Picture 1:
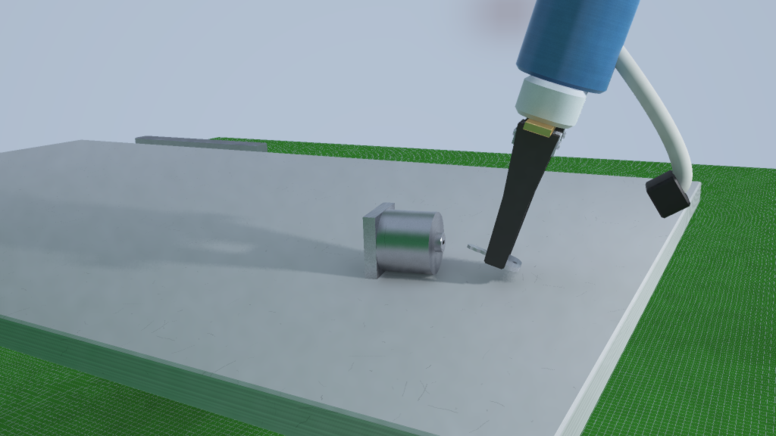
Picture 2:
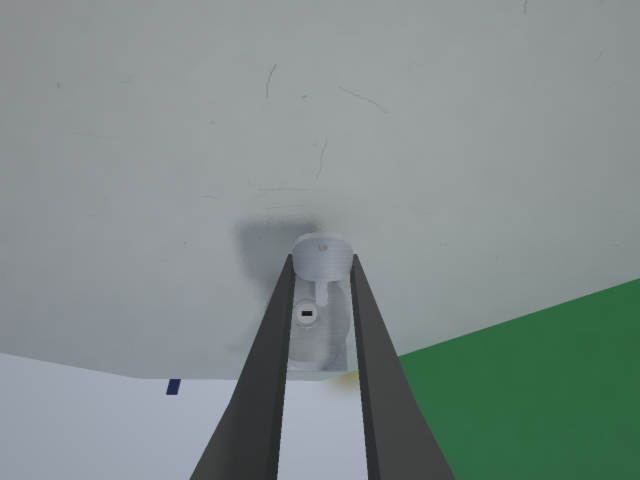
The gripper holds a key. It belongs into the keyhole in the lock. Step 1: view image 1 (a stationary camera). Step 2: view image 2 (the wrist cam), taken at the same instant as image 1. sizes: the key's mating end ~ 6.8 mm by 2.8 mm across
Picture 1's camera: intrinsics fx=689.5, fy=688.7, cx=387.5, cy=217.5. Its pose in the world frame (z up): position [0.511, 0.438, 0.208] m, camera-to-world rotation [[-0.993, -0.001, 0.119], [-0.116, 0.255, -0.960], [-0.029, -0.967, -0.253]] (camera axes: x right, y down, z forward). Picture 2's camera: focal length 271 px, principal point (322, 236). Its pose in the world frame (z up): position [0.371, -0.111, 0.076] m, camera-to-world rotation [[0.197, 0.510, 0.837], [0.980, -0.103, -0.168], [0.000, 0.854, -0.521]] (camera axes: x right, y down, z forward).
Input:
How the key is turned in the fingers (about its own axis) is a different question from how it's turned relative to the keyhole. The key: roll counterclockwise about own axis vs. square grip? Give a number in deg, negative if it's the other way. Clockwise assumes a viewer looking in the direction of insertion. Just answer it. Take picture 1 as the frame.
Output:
0
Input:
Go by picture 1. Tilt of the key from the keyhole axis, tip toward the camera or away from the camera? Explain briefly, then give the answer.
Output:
If it were straight, the key would be seen about 79° from end-on
It's seen about 85° from end-on
Its rear end leans 85 - 79 = 6° away from the camera, so its tip points toward the camera
=> toward
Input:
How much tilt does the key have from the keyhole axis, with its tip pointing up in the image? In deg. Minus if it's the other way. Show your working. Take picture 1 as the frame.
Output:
Tip at (467, 245)
30 mm back along its center line: (500, 258)
If it were straight, that would be at (502, 247)
The difference has a component of 11.2 px down in the image
At about 1.17 px/mm, that's 11.2 / 1.17 = 9.6 mm
Its rear end leans asin(9.6 / 30) = 19° that way, so its tip points up in the image
=> 19
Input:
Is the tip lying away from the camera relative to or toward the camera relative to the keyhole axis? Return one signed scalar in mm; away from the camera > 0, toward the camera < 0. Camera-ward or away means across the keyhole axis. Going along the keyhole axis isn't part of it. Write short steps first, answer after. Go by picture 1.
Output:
Picture 1: tip at (467, 245), keyhole at (443, 242)
Picture 2: tip at (322, 304), keyhole at (307, 313)
Let g be the gap along the axis, d the offset away from picture 1's camera, and s the offset downward in picture 1
s ≈ 1.1 mm
In picture 1 it looks 21.2 mm out along the axis: 0.97 g + 0.23 d = 21.2
In picture 2 it looks 8.8 mm across the axis (right is positive): -0.88 d + 0.48 s = 8.8
Solving: g = 24.1 mm, d = -9.4 mm
=> -9.4
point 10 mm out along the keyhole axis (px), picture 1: (454, 243)
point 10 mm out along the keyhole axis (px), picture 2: (306, 308)
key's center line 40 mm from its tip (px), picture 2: (322, 249)
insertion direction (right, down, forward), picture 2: [0.00, 0.52, 0.85]
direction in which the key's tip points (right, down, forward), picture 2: [-0.01, 0.78, 0.63]
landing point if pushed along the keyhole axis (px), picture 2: (322, 316)
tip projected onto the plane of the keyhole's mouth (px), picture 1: (440, 243)
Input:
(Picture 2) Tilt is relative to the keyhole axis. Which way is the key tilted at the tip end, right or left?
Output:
Left
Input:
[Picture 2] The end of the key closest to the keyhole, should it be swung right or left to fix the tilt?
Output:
It should be swung right.
